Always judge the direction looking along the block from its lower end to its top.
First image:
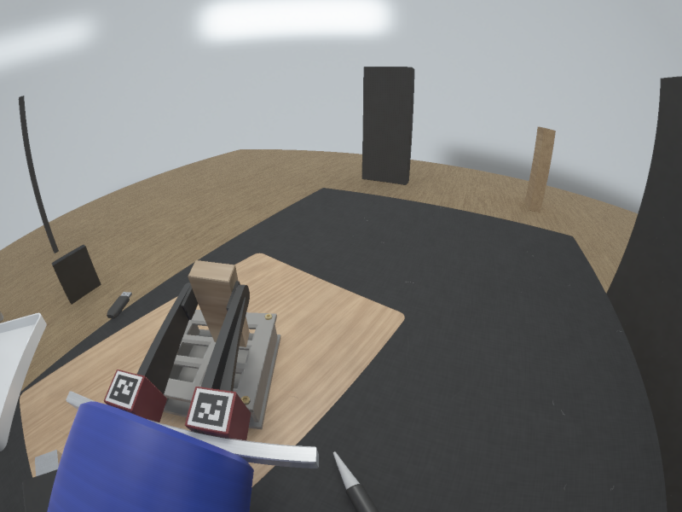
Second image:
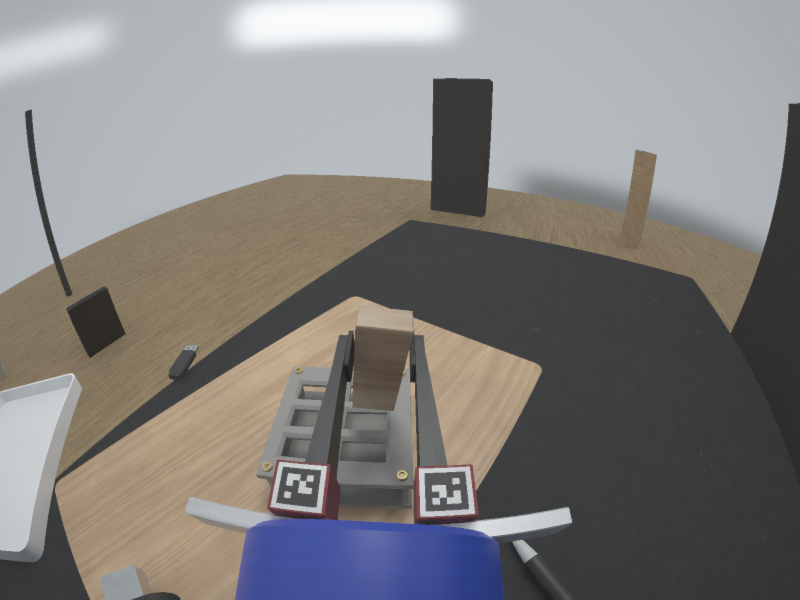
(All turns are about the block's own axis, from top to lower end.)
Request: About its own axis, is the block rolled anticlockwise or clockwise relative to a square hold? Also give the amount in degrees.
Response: anticlockwise, 0.9°

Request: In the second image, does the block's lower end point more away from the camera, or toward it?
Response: away
